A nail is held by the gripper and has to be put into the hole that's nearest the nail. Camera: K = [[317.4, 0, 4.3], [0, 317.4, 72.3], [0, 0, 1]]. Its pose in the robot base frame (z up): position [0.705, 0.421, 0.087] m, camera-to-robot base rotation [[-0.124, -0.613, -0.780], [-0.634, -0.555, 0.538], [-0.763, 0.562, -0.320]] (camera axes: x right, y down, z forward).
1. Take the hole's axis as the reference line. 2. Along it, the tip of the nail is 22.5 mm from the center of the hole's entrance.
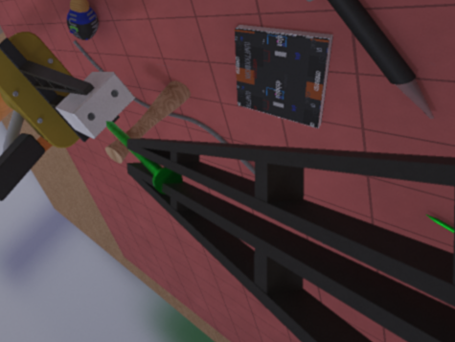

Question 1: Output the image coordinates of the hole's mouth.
(91, 116)

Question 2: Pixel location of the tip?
(106, 121)

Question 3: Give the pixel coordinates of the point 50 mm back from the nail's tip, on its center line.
(154, 167)

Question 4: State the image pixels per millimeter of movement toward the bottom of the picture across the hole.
1.8

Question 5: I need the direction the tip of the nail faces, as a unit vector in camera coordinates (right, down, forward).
[0.00, -0.15, 0.99]

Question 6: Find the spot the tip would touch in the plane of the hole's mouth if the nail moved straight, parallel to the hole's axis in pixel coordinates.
(87, 114)

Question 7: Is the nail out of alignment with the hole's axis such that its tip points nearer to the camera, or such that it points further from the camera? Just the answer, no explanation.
further

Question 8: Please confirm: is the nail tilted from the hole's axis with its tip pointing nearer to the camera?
no

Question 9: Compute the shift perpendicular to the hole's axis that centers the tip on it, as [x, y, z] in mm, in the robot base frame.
[-1.3, -1.9, -1.3]

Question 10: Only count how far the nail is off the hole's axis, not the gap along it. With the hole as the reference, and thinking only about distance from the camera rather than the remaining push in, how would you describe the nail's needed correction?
Further from the camera

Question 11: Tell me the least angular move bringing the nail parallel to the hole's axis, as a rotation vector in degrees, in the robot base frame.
[8, 10, 1]

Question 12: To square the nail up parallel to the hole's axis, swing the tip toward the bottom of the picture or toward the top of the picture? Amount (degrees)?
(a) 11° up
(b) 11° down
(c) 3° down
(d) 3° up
b

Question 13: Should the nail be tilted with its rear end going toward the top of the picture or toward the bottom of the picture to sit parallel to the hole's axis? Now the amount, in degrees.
up, 11°

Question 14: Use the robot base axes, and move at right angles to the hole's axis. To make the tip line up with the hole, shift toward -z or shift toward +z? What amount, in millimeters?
-z, 1.3 mm

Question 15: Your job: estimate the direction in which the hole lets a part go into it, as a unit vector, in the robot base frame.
[-0.74, 0.64, -0.20]
